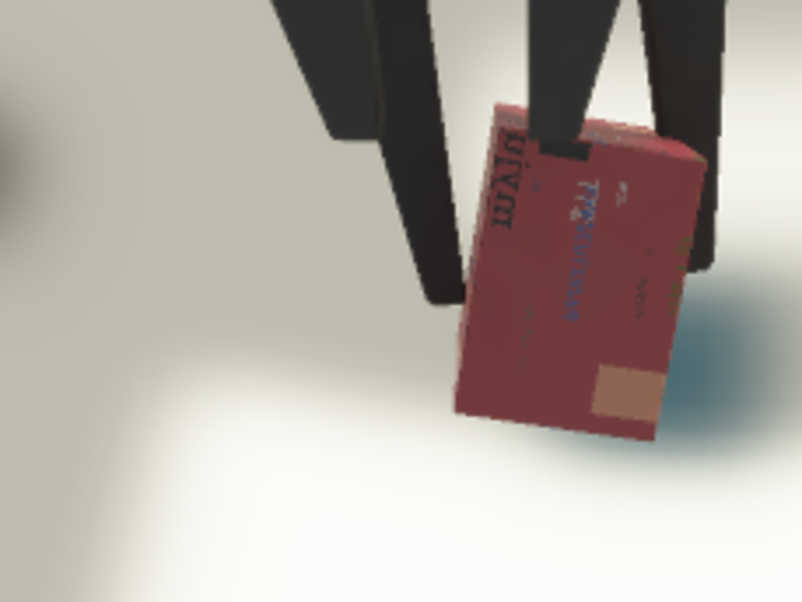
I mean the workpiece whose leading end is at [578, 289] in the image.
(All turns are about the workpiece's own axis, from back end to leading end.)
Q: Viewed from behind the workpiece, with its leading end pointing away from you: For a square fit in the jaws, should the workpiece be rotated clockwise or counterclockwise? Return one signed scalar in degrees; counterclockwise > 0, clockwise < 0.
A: -17

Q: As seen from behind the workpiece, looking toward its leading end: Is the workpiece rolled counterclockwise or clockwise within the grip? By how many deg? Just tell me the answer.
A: 17° counterclockwise

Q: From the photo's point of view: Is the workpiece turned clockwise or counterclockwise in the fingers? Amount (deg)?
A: 17° clockwise

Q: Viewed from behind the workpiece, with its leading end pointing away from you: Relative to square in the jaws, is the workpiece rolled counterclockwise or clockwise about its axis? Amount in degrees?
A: 17° counterclockwise
